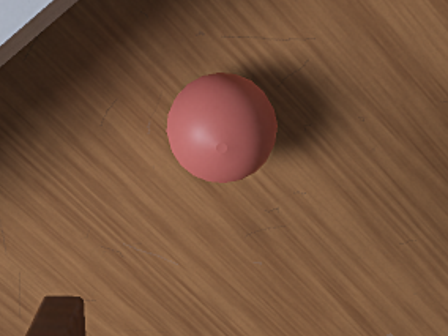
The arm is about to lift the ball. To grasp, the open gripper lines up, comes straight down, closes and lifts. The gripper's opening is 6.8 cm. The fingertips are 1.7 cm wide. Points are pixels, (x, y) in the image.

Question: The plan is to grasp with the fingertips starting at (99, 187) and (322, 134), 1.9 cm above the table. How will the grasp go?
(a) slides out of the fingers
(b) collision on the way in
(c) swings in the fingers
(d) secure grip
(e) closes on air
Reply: d
